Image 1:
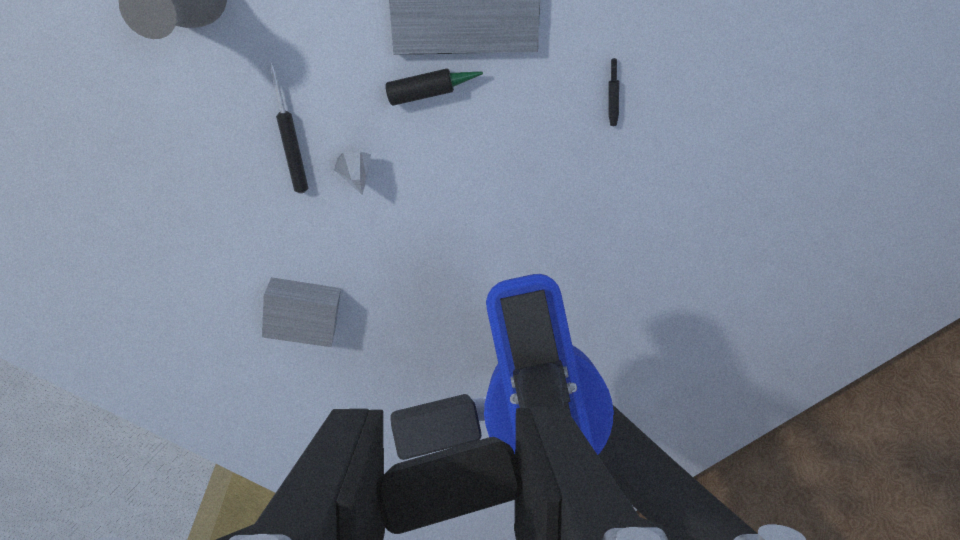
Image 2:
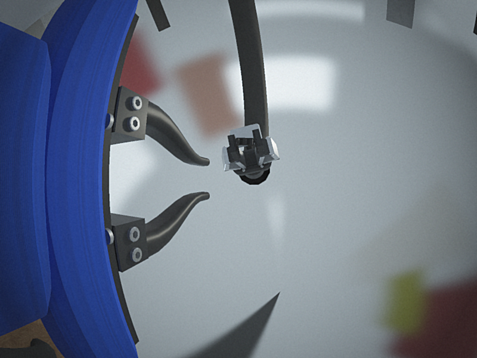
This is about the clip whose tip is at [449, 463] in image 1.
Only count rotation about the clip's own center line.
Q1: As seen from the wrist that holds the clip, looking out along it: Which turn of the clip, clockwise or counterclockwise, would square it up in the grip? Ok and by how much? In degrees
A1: clockwise, 15°
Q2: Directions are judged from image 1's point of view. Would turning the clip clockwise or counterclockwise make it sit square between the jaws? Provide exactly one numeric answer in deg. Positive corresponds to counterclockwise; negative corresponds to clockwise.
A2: -15
